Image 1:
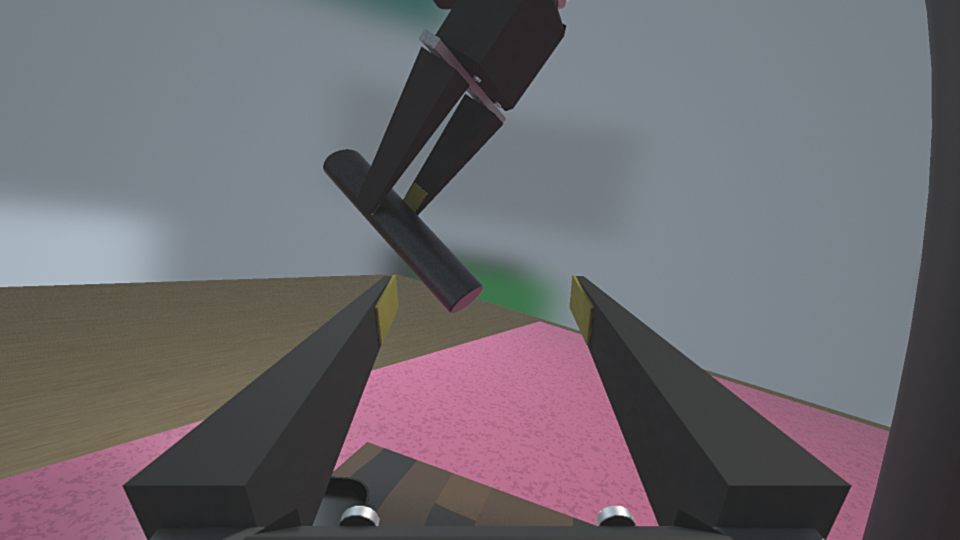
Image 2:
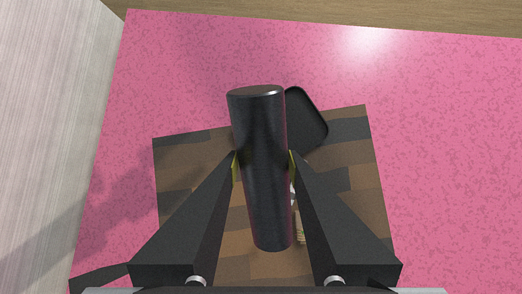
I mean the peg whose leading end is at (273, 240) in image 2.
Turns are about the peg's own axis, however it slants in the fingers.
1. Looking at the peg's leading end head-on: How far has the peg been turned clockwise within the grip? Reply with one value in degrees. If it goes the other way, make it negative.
-5
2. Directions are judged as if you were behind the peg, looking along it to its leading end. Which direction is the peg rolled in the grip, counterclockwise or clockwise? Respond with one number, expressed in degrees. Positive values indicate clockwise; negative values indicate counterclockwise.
5
